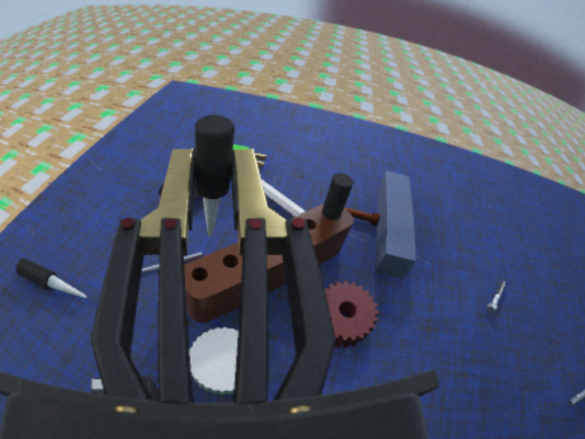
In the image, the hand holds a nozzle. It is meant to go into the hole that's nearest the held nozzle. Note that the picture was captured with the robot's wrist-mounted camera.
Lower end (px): (210, 235)
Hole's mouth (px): (199, 274)
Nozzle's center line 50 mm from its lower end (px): (213, 164)
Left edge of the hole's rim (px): (191, 274)
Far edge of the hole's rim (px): (199, 267)
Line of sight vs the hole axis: 32 degrees
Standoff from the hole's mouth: 41.5 mm
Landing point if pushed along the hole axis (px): (210, 274)
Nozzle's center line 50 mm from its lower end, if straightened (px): (209, 164)
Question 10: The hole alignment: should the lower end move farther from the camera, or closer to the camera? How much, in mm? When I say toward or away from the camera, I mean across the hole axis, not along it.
Farther, 0.9 mm
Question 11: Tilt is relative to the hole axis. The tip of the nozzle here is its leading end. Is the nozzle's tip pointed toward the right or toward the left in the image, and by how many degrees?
Toward the left, 2°
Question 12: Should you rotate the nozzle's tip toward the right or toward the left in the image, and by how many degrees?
Toward the right, 2°
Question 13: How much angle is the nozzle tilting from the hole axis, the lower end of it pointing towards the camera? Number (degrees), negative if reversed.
0
